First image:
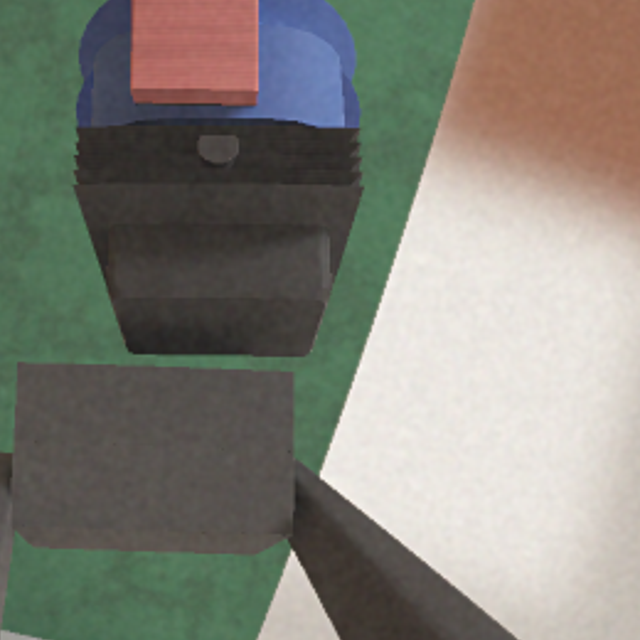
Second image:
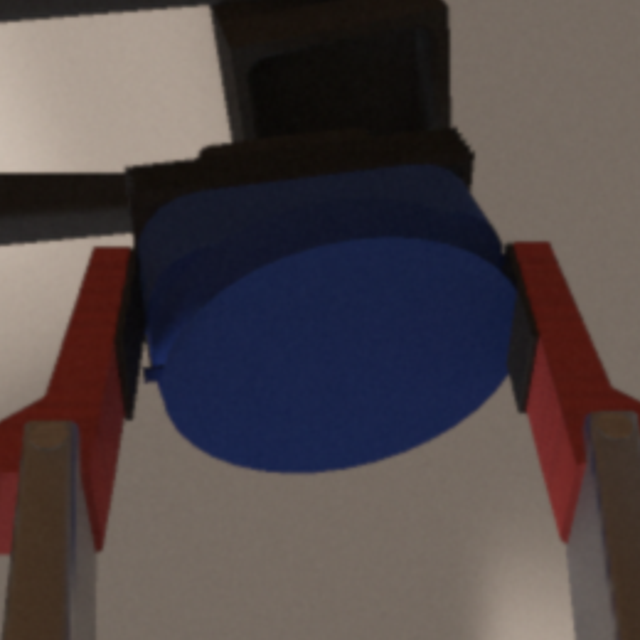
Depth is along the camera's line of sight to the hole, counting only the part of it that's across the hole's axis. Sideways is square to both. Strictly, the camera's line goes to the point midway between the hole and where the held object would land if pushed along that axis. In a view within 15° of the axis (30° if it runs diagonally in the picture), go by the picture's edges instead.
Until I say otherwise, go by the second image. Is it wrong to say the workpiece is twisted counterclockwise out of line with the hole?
Yes

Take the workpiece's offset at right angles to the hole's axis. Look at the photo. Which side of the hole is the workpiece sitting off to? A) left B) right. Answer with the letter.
A

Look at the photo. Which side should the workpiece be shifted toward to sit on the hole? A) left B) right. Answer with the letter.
B

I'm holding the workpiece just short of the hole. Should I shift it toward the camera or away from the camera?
I should shift it toward the camera.
